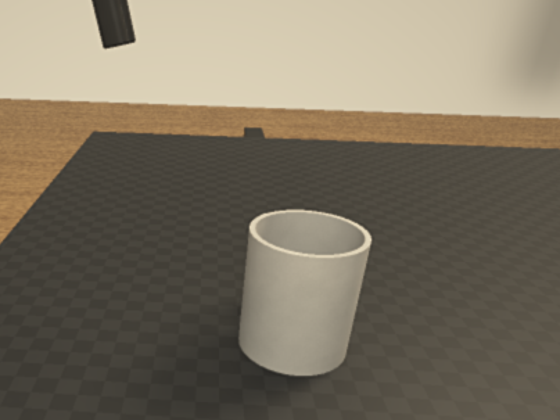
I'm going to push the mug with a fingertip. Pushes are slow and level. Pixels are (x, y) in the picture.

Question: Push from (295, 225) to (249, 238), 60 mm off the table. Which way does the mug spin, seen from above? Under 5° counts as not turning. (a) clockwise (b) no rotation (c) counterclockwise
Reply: c
